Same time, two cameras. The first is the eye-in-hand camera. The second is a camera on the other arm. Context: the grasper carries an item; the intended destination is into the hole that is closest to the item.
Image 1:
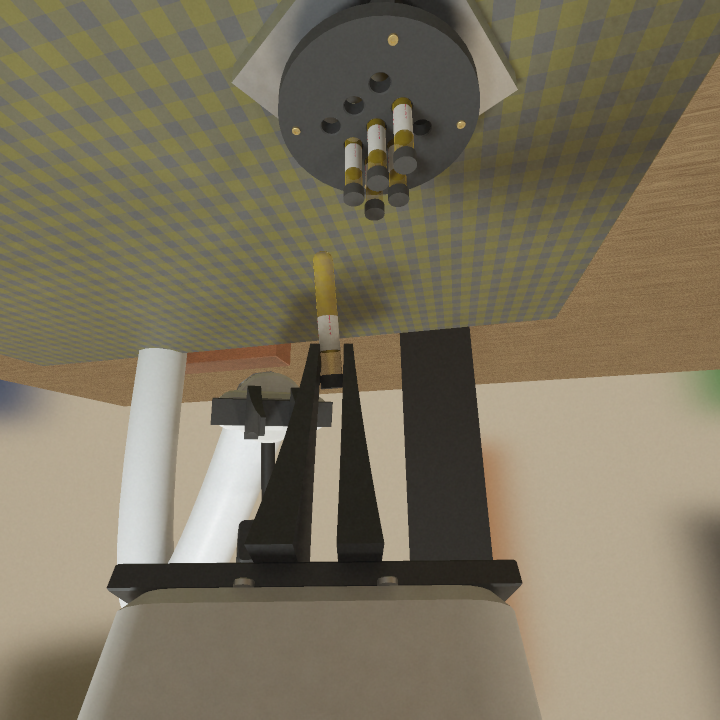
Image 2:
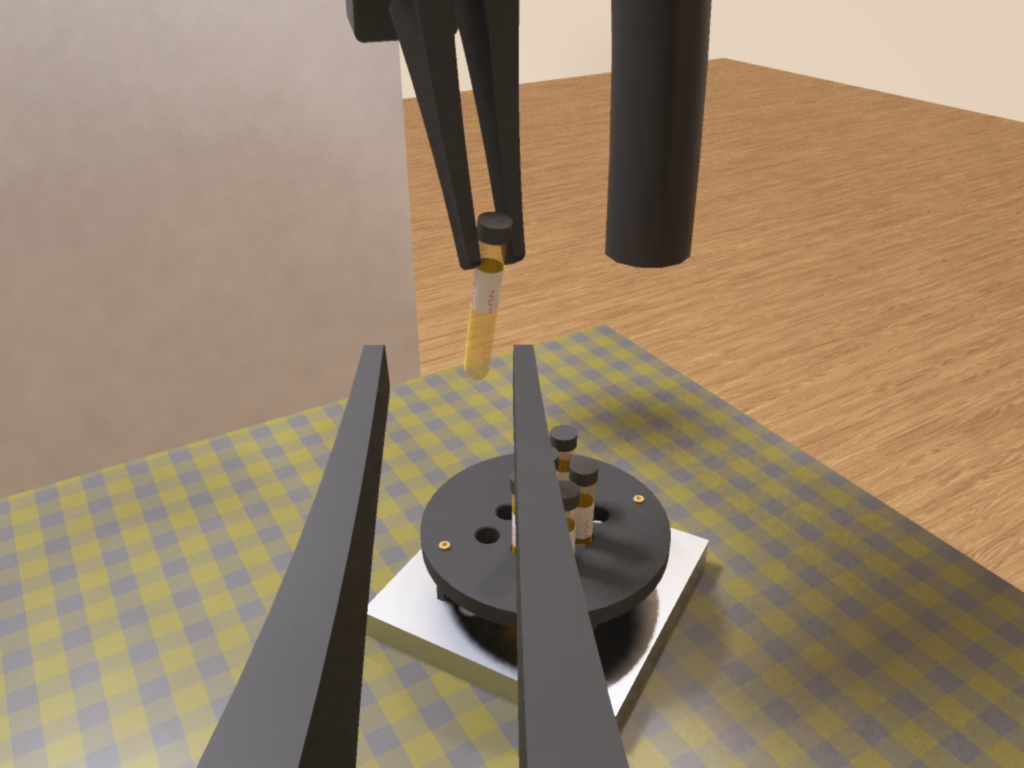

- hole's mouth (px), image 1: (331, 126)
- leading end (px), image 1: (322, 251)
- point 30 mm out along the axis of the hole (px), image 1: (330, 177)
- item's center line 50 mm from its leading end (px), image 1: (331, 365)
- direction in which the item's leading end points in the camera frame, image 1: [-0.09, -0.99, 0.11]
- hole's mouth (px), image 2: (487, 534)
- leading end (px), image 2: (475, 376)
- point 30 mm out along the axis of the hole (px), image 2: (486, 470)
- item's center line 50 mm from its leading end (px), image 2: (491, 247)
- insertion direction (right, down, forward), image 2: [0.00, 0.86, 0.51]
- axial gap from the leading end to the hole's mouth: 69.6 mm
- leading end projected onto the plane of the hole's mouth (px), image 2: (479, 536)
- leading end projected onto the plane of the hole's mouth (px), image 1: (324, 126)
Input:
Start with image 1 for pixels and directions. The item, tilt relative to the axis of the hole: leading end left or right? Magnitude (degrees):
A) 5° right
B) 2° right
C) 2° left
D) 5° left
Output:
D
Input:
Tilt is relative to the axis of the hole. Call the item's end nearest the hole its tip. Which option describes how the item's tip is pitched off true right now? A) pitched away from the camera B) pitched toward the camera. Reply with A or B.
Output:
B
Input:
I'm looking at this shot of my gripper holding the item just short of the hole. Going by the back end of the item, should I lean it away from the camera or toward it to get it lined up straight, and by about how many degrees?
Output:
Toward the camera, 10°
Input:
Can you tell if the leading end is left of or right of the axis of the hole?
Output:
left
